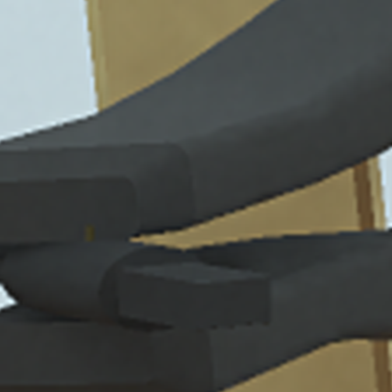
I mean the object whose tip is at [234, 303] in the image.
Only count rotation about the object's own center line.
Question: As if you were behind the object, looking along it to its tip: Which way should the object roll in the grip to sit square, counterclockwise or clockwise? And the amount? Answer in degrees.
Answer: clockwise, 5°
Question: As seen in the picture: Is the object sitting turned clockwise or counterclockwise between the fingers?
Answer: clockwise
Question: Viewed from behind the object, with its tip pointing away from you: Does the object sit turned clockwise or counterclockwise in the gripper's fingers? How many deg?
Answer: counterclockwise, 5°
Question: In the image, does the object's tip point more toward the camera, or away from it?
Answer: toward
